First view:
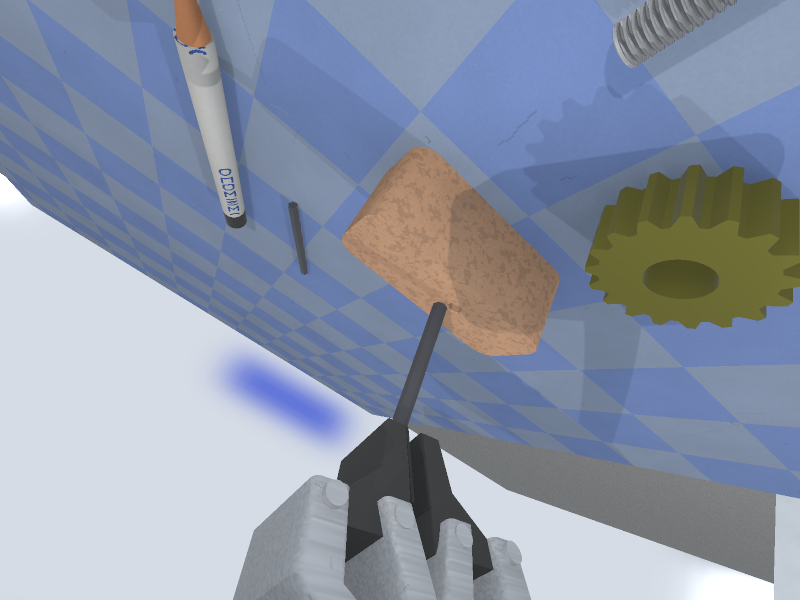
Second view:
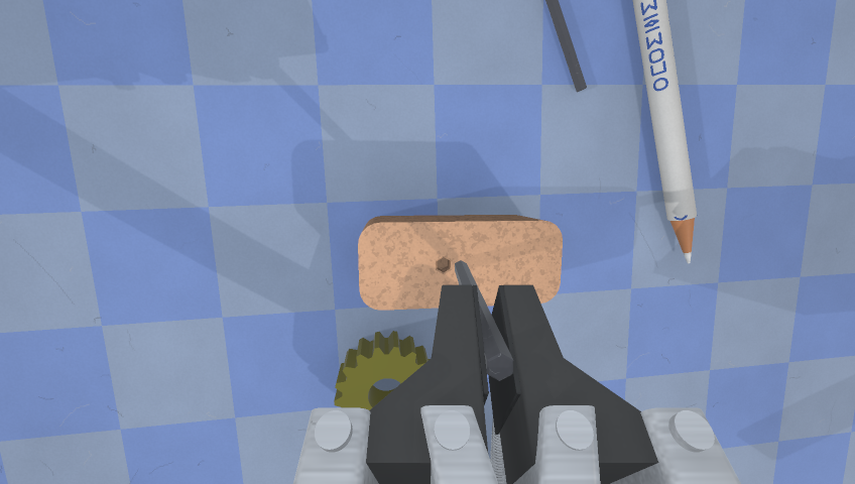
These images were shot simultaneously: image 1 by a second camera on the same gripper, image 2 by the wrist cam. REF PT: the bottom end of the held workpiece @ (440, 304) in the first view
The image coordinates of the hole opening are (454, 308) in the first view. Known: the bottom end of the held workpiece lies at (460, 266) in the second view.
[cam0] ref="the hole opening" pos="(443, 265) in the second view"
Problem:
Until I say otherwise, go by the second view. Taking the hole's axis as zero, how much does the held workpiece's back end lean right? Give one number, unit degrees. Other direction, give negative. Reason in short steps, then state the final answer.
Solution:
Tip at (460, 266)
50 mm back along its center line: (484, 328)
If it were straight, that would be at (516, 323)
The difference has a component of 30.5 px left
At about 5.13 px/mm, that's 30.5 / 5.13 = 5.9 mm
Its back end leans asin(5.9 / 50) = 7° that way, so its tip points right
Final answer: -7

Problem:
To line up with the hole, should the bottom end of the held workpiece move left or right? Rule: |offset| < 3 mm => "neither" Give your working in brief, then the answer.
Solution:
Tip at (460, 266), hole at (443, 265)
Gap along the axis ≈ 2.1 mm
Pushed straight in, it lands at (459, 265)
Its miss has a component of 15.3 px right
Scale that way ≈ 2.97 px/mm
Offset = 15.3 / 2.97 = 5.2 mm
Final answer: Left

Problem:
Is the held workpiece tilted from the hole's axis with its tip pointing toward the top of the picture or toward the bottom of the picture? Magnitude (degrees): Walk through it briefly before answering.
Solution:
Tip at (460, 266)
50 mm back along its center line: (484, 328)
If it were straight, that would be at (516, 323)
The difference has a component of 3.9 px toward the bottom of the picture
At about 5.05 px/mm, that's 3.9 / 5.05 = 0.8 mm
Its back end leans asin(0.8 / 50) = 1° that way, so its tip points toward the top of the picture
Final answer: 1° up
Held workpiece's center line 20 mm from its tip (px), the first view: (420, 364)
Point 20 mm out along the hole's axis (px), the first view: (428, 363)
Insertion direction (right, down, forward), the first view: [0.44, -0.80, 0.41]
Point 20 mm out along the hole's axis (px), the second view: (455, 280)
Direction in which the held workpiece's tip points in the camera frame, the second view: [0.00, -0.16, 0.99]
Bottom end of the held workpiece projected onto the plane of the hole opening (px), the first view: (443, 299)

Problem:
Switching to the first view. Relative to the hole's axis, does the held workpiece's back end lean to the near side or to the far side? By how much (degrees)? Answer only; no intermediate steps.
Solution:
3° to the far side

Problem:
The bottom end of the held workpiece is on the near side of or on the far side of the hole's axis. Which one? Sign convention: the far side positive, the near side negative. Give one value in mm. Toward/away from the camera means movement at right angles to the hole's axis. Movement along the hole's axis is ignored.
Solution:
-2.6
